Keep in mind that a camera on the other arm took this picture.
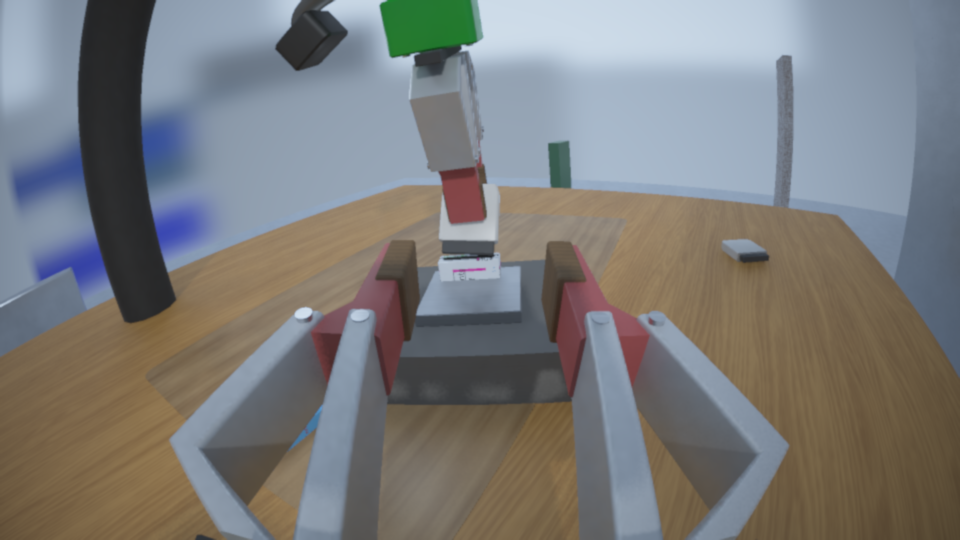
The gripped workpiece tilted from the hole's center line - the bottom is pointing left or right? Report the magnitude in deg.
10 degrees left

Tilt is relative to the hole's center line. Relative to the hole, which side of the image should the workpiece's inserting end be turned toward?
Right

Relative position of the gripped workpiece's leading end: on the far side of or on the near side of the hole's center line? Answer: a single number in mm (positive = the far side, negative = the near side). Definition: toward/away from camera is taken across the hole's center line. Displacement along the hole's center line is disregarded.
-7.4

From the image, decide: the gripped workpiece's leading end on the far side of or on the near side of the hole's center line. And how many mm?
7.4 mm to the near side

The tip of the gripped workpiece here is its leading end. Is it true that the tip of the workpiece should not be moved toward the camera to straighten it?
Yes

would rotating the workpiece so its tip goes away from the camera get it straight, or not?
yes

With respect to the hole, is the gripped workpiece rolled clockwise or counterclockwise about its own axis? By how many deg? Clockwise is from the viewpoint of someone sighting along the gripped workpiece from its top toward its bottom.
0 degrees

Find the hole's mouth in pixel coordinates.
(469, 257)

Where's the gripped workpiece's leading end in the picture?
(467, 253)

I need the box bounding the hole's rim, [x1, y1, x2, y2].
[442, 254, 494, 260]

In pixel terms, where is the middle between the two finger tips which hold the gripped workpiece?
(469, 207)

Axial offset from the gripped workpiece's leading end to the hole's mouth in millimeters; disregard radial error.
5.3 mm

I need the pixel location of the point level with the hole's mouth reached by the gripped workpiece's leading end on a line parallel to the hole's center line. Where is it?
(468, 261)

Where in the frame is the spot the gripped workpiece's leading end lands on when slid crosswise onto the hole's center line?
(468, 250)

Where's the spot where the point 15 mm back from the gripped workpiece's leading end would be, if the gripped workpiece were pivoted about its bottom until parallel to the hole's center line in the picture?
(465, 231)
